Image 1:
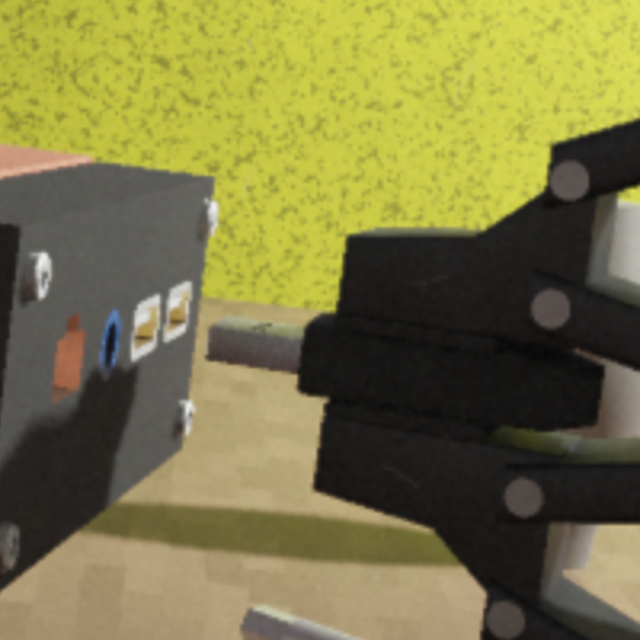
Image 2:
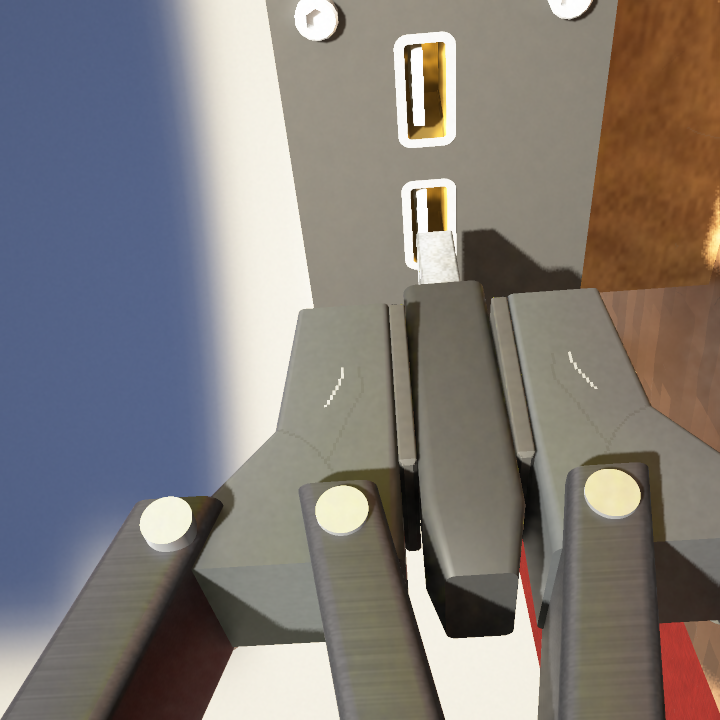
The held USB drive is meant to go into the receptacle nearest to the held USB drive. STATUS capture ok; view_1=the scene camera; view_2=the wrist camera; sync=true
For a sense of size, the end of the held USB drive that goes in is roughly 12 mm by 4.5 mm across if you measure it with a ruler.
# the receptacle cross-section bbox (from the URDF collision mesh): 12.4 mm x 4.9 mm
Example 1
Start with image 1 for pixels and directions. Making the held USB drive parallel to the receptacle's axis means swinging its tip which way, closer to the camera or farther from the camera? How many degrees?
0°
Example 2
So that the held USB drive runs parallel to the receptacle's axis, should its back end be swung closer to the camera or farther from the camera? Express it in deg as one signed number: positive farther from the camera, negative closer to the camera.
0
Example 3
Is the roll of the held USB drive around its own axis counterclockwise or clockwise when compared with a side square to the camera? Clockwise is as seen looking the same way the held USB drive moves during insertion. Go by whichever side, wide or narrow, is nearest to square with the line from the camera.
counterclockwise
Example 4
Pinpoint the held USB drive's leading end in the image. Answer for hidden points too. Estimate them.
(215, 337)
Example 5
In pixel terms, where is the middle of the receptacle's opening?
(145, 327)
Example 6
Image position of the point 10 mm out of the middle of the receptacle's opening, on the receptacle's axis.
(222, 338)
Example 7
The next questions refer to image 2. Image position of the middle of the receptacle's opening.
(429, 225)
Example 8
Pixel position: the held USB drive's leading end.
(435, 268)
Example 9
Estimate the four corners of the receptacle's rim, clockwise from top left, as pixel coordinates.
(410, 188), (447, 185), (447, 260), (413, 262)
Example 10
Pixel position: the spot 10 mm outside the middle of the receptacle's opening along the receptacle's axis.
(435, 271)
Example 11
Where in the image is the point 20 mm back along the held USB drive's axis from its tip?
(449, 378)
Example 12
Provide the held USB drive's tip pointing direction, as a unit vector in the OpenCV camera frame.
[-0.02, -0.70, 0.72]
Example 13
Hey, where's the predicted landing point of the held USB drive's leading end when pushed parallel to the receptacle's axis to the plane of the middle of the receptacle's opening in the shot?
(429, 226)
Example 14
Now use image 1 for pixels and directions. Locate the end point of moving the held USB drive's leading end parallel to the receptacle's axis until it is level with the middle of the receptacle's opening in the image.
(145, 327)
